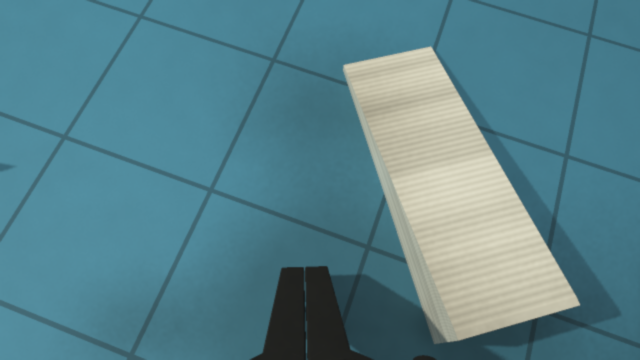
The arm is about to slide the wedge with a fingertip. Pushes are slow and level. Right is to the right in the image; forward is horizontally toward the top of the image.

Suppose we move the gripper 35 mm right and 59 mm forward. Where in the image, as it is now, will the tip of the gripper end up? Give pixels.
[414, 105]

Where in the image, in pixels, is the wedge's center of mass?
[451, 208]

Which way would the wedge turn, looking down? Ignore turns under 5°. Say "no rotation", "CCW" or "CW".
CW

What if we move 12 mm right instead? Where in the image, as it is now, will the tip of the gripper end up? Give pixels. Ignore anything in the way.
[347, 287]

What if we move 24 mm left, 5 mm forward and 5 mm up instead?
[219, 266]
